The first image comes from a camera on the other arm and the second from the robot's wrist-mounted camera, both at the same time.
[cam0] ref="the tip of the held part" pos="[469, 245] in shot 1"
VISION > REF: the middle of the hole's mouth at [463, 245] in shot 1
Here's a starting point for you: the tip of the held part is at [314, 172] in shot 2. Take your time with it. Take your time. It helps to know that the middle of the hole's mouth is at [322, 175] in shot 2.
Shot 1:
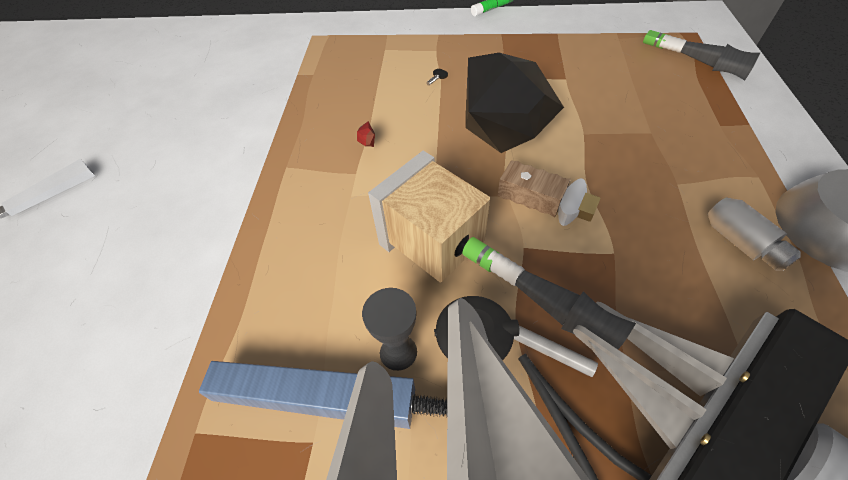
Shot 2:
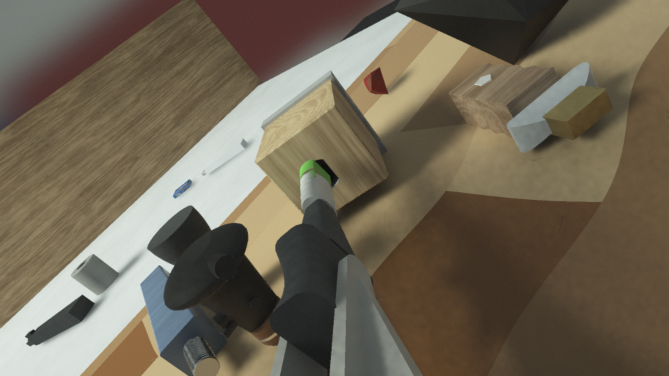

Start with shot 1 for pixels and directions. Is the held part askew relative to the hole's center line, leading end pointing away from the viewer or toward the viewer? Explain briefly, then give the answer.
If it were straight, the held part would be seen about 70° from end-on
It's seen about 72° from end-on
Its back end leans 72 - 70 = 2° away from the viewer, so its leading end points toward the viewer
=> toward

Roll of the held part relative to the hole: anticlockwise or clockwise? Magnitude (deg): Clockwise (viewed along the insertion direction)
5° anticlockwise

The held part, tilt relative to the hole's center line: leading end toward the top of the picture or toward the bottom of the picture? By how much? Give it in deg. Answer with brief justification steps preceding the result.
Leading end at [469, 245]
50 mm back along its center line: [546, 294]
If it were straight, that would be at [543, 298]
The difference has a component of 4.7 px toward the top of the picture
At about 1.94 px/mm, that's 4.7 / 1.94 = 2.4 mm
Its back end leans asin(2.4 / 50) = 3° that way, so its leading end points toward the bottom of the picture
=> 3° down

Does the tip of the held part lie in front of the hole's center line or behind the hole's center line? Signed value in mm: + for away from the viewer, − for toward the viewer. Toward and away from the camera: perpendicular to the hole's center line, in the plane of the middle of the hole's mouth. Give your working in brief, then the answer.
Shot 1: leading end at [469, 245], hole at [463, 245]
Shot 2: leading end at [314, 172], hole at [322, 175]
Let g be the gap along the axis, d the offset away from shot 1's camera, and s the offset downward in shot 1
s ≈ -2.1 mm
In shot 1 it looks 2.7 mm out along the axis: 0.94 g + 0.35 d = 2.7
In shot 2 it looks -3.0 mm across the axis (right is positive): 0.9 d - 0.44 s = -3.0
Solving: g = 4.5 mm, d = -4.4 mm
=> -4.4

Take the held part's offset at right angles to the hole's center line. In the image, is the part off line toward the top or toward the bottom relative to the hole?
Toward the top

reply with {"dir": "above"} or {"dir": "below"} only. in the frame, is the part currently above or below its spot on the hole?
{"dir": "above"}
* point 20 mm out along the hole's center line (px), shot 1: [490, 265]
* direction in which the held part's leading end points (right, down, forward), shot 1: [-0.77, -0.51, 0.40]
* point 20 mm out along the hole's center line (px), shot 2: [323, 198]
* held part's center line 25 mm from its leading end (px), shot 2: [318, 200]
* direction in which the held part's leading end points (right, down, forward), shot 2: [-0.09, -0.44, 0.89]
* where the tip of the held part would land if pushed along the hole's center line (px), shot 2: [314, 167]
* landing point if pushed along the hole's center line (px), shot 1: [462, 241]
